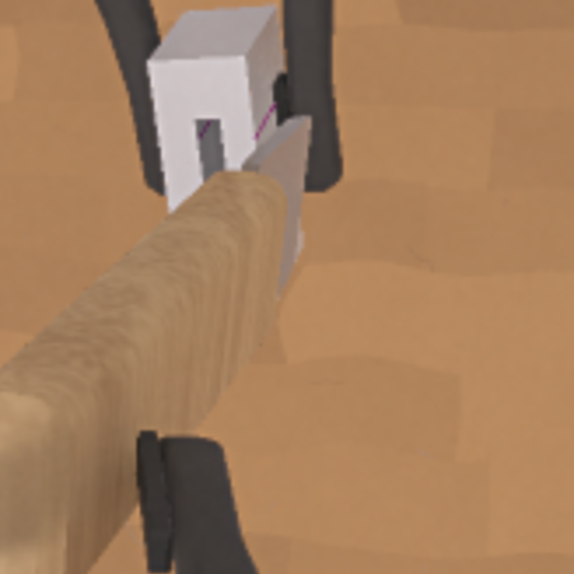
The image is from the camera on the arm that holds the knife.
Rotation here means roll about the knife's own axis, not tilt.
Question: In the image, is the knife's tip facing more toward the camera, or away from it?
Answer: Away
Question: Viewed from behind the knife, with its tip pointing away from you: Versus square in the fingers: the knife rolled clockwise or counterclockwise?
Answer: Clockwise
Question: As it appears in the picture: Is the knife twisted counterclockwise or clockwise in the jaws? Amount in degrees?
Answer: Clockwise, 3°
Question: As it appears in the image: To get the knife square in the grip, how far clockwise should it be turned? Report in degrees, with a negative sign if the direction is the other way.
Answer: -3
